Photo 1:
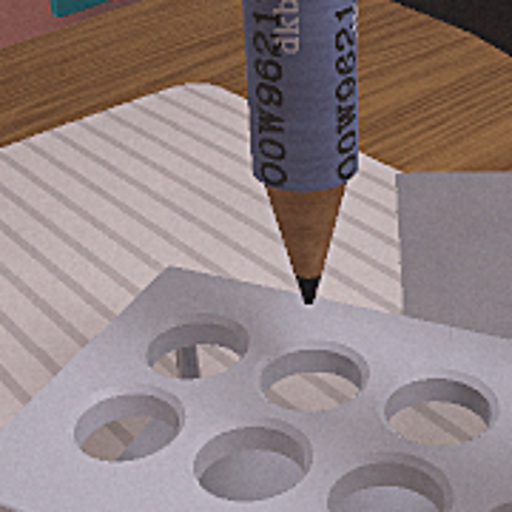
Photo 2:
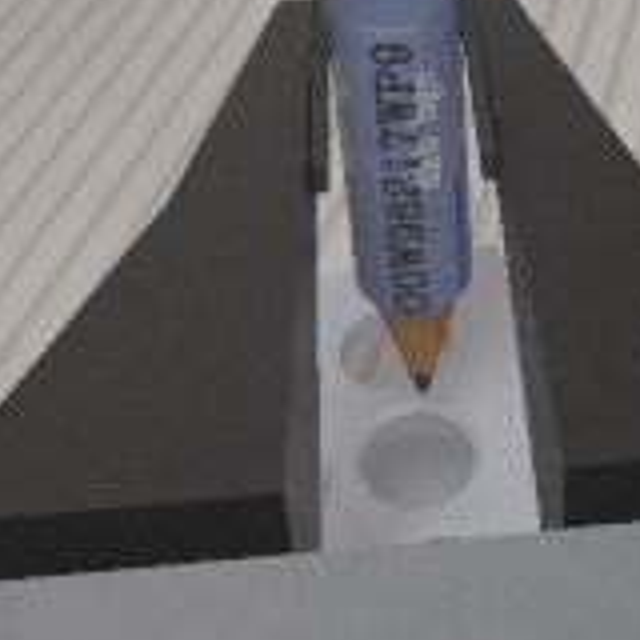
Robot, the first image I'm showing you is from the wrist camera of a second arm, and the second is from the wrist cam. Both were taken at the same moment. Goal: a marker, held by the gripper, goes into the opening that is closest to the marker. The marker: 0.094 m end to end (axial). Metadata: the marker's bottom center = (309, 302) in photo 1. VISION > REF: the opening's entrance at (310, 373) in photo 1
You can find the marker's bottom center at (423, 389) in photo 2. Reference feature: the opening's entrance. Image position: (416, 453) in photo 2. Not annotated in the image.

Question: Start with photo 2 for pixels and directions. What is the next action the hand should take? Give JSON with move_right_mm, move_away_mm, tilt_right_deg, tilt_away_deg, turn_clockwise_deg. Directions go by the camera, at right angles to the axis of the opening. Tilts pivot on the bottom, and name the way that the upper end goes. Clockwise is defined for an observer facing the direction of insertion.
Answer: {"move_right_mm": -2.3, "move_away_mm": -0.9, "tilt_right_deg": -1, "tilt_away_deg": 1, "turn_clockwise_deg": 0}
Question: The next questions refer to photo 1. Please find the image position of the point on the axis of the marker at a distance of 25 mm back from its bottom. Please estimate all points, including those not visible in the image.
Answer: (305, 174)
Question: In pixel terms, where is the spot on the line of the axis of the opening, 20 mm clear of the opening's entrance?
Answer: (305, 280)
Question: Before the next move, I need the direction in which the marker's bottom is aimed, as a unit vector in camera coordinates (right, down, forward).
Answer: [0.04, 0.81, 0.58]
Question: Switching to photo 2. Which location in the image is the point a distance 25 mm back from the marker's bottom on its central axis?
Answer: (414, 276)
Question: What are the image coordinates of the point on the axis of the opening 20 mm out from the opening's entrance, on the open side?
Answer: (406, 369)
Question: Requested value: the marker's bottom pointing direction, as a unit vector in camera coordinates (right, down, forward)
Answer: [0.04, 0.83, 0.56]
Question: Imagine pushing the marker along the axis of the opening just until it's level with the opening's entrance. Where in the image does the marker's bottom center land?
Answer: (429, 446)
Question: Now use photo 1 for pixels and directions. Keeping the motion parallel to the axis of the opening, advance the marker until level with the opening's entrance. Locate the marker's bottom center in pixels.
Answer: (312, 365)
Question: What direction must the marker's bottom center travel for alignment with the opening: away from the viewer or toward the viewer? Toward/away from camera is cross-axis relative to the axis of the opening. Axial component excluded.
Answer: Toward
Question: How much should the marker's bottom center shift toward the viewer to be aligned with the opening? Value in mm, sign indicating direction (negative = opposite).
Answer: +2
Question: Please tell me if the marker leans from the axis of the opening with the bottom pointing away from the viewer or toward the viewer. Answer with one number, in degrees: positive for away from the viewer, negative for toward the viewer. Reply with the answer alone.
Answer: -0.8
